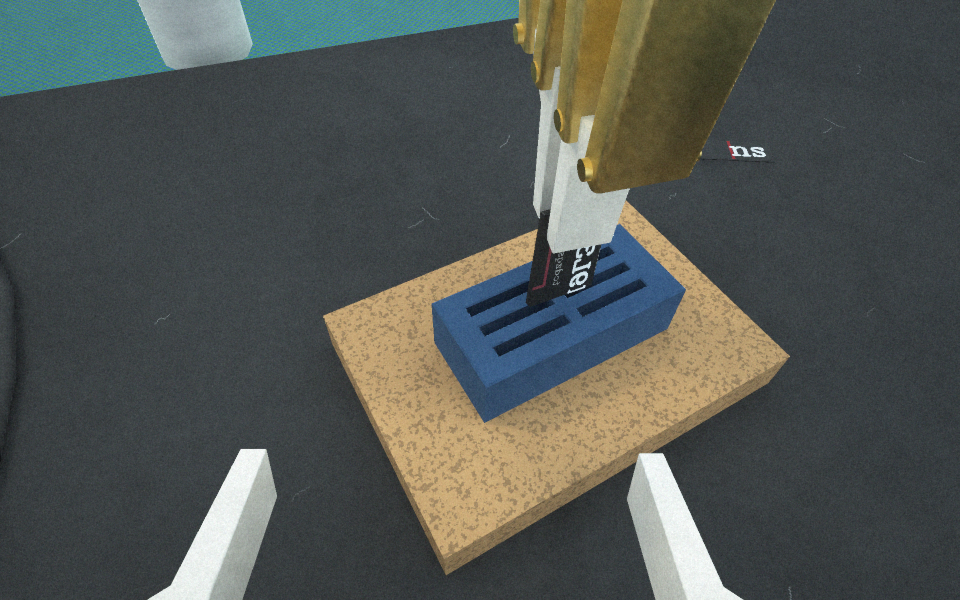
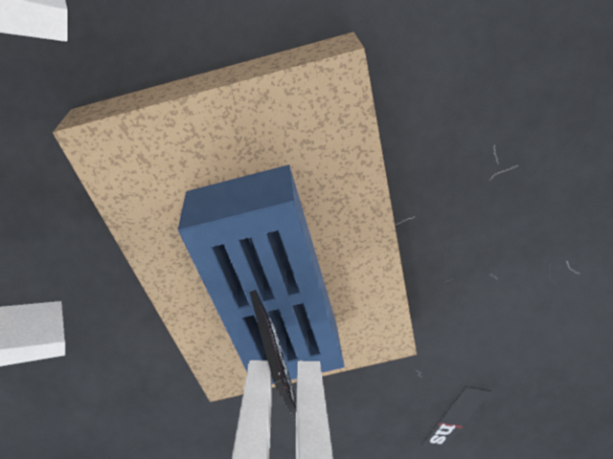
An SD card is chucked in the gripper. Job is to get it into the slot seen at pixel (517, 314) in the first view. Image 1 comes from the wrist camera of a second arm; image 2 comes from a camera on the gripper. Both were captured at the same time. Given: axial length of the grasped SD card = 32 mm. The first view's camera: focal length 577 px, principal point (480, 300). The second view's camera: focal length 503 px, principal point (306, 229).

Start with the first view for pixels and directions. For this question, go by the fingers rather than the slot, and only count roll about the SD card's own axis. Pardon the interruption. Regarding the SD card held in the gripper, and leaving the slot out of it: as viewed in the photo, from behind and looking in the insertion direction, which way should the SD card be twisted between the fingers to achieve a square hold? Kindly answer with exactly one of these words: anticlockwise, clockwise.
clockwise
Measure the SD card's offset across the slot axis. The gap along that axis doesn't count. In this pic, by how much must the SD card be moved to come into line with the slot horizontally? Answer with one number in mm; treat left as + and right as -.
+11.6 mm
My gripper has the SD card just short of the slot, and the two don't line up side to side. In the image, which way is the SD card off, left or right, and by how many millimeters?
Right, 11.6 mm
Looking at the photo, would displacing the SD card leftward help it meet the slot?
Yes
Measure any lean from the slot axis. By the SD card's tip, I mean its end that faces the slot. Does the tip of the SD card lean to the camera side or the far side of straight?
It leans to the camera side, by 13°.
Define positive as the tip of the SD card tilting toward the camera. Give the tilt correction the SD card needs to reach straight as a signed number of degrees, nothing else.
-13
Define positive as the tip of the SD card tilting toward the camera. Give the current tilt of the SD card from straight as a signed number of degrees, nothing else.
13
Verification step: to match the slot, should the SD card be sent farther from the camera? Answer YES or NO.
NO
